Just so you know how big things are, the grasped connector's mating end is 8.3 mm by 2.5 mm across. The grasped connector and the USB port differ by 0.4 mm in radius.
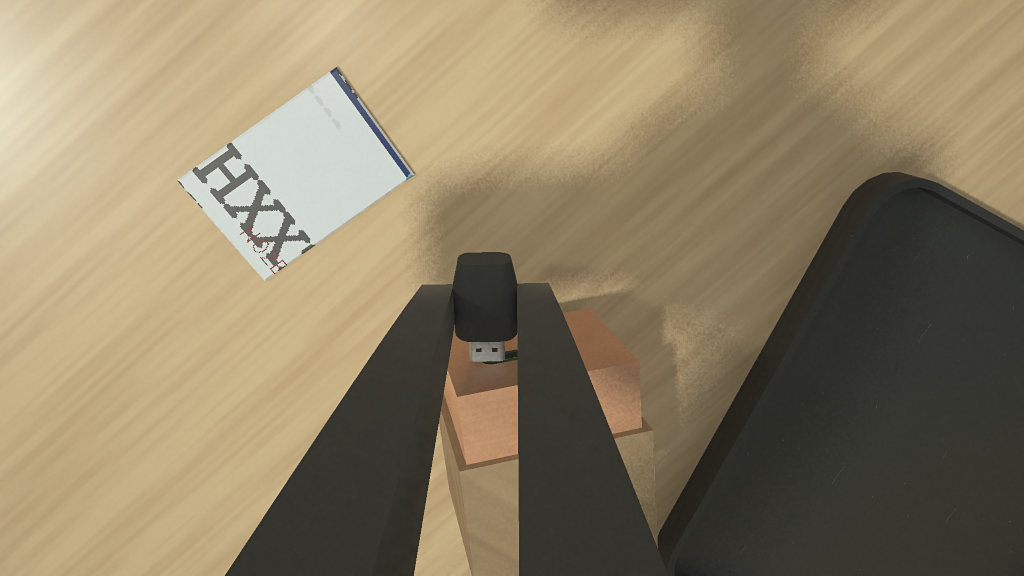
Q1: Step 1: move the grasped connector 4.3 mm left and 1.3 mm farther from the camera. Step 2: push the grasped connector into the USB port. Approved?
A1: Not yet. That move goes the wrong way. Swing the grasped connector's tail end 5° left and 8° farther from the camera, pivoting on its tip. Roll it 13° counterclockwise, as seen from its tail end. Shift the grasped connector 4.3 mm right and 1.3 mm farther from the camera. Then guide it straight in.

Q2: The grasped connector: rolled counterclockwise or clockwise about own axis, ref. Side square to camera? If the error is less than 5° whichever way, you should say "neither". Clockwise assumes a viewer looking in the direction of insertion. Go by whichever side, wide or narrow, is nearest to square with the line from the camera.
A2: neither

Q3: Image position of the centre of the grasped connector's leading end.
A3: [487, 359]

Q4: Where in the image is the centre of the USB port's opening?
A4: [505, 356]

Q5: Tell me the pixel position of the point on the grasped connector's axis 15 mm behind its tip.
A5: [485, 303]

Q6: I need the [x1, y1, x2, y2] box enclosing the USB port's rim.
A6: [486, 351, 523, 362]

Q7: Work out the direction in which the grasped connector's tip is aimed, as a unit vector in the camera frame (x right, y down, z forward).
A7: [0.01, 0.88, 0.47]

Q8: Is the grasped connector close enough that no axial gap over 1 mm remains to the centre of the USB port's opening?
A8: Yes

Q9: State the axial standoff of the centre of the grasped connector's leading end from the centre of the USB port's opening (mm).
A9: 0.6

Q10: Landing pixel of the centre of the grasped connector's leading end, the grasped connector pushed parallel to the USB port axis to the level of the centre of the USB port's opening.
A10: [487, 361]

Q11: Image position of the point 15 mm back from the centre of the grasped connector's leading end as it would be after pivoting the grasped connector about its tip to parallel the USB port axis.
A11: [480, 299]

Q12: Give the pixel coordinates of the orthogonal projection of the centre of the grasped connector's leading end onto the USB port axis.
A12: [504, 354]
